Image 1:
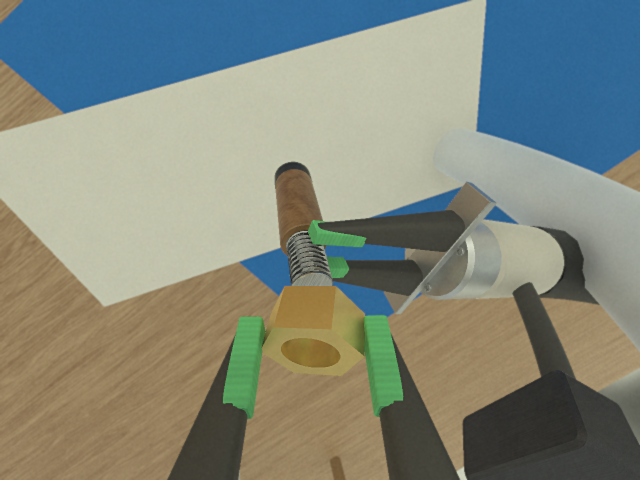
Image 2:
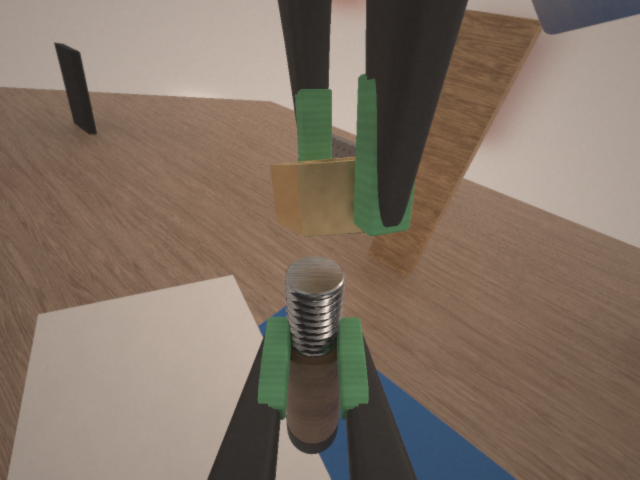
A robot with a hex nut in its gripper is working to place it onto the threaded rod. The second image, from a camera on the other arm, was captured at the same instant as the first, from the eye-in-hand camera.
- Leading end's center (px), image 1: (316, 311)
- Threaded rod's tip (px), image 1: (312, 288)
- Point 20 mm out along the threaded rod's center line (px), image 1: (319, 326)
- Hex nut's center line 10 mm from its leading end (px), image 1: (313, 335)
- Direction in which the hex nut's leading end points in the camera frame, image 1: [0.12, -0.66, 0.74]
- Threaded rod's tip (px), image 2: (314, 273)
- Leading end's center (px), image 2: (338, 219)
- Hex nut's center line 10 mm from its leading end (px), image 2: (336, 185)
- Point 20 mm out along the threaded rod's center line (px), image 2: (315, 218)
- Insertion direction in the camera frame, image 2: [-0.02, 0.84, 0.55]
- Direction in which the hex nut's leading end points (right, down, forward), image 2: [0.08, 0.95, 0.30]
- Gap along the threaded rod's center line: 18 mm
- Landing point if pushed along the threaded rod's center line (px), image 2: (335, 266)
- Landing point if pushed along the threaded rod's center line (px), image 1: (310, 277)
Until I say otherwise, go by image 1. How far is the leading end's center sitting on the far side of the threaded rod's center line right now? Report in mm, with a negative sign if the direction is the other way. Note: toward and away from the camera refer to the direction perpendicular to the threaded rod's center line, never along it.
-8
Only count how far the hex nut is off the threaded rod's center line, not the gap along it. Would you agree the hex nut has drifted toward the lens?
Yes
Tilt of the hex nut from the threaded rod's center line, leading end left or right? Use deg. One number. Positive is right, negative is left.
+16
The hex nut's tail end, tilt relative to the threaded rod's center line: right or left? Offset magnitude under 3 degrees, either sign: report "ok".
Left
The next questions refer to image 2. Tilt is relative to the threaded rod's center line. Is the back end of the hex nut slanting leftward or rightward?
It slants leftward.
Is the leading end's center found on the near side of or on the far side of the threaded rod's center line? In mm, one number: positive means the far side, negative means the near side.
+4
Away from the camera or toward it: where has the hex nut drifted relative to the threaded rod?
Away from it
